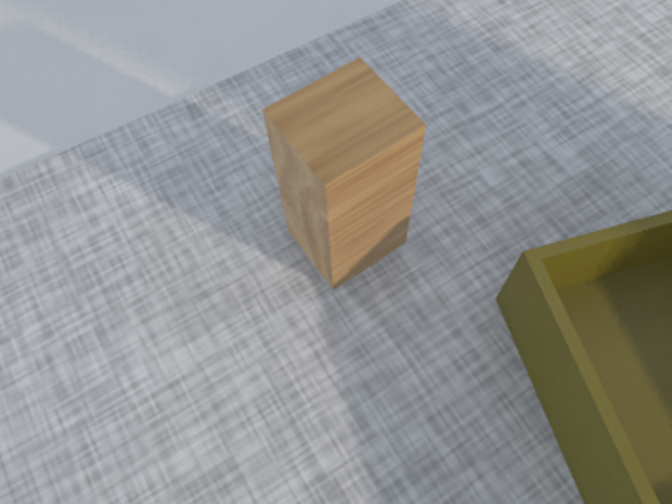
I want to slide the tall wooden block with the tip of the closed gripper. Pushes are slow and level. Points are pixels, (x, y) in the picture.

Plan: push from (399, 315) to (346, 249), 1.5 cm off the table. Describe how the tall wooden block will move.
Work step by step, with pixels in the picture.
In the picture, it goes mostly up.
The center of mass is at (345, 186). Projected to the push's height, it's at (346, 217).
The push's line passes left of the center of mass.
Pushing up, left of the center of mass, turns it clockwise.
Answer: It slides, and turns clockwise by about 25° (seen from above).
